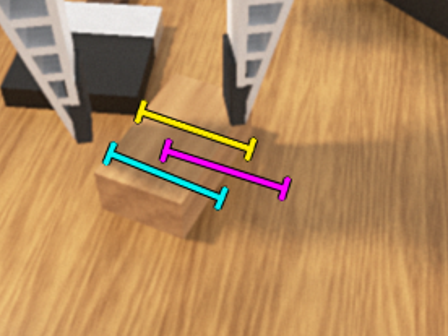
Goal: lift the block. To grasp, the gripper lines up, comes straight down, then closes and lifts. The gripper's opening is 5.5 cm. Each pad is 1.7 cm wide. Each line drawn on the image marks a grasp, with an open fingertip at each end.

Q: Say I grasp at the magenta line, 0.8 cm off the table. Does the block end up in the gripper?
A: No
